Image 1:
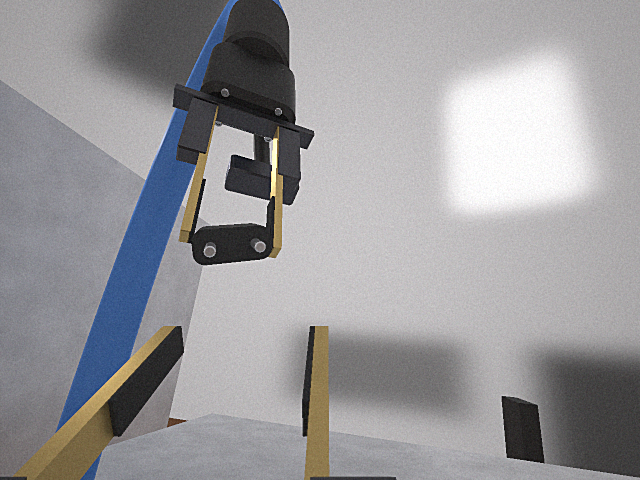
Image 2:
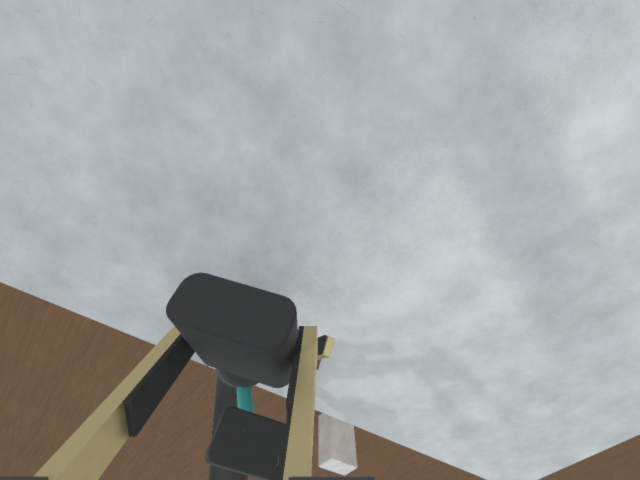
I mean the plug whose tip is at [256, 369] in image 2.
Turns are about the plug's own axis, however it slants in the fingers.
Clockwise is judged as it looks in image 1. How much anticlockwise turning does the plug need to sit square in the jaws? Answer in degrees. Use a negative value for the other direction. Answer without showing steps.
-16
